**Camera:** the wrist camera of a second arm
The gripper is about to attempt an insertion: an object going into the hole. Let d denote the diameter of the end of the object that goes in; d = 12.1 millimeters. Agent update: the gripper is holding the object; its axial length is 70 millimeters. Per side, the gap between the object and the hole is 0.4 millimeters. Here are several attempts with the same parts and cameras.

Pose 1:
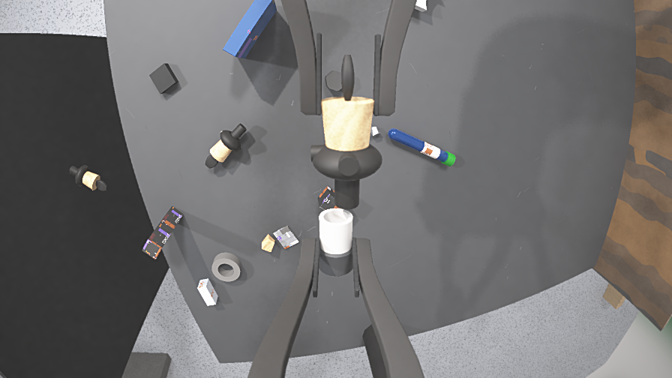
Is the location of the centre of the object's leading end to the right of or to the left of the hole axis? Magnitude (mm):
5.3 mm right
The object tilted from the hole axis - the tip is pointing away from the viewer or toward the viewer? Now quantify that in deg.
0°
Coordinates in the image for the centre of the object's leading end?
(346,204)
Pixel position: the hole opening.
(335,216)
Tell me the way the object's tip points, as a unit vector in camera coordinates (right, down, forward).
[0.01, 0.90, 0.43]

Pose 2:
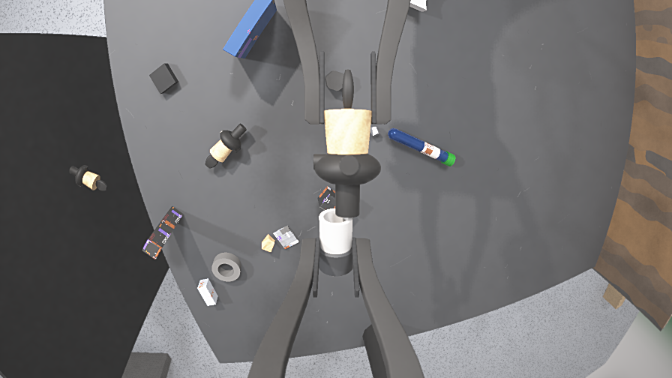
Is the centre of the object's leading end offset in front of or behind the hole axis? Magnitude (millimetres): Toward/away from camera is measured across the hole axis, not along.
1.0 mm in front
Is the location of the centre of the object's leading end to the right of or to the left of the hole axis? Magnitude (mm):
5.7 mm right
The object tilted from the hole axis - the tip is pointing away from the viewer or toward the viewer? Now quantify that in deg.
15° toward
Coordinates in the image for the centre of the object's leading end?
(347,214)
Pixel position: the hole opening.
(335,216)
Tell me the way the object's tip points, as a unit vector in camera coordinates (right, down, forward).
[0.00, 0.98, 0.17]

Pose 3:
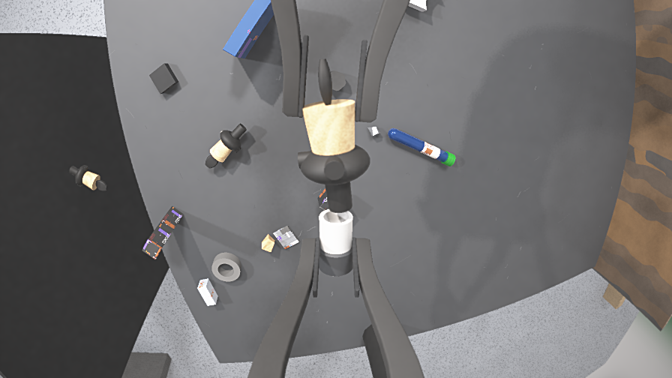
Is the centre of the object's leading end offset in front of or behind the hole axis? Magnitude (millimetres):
0.8 mm in front
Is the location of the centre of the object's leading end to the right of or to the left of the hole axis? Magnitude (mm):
2.2 mm right
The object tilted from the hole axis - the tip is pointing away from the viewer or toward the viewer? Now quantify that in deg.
0°
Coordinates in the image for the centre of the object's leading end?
(340,207)
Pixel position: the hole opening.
(335,216)
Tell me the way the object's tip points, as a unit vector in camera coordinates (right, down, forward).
[0.11, 0.90, 0.43]

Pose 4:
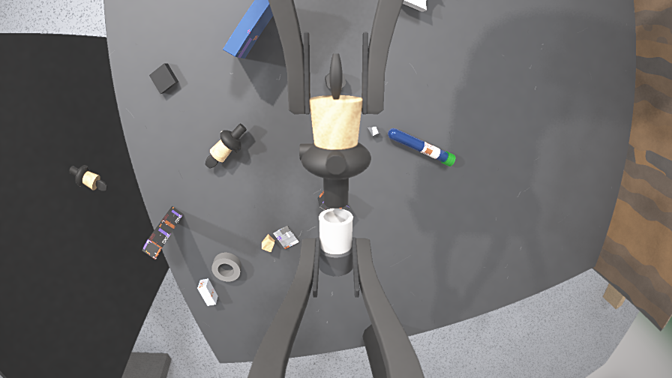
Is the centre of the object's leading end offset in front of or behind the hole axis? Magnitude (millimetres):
0.0 mm
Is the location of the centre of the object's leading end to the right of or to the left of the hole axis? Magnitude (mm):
0.0 mm
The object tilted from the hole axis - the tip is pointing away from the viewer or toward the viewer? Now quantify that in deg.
0°
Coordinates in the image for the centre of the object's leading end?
(335,202)
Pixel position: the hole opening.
(335,216)
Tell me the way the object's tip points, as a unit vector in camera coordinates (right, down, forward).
[0.00, 0.90, 0.43]
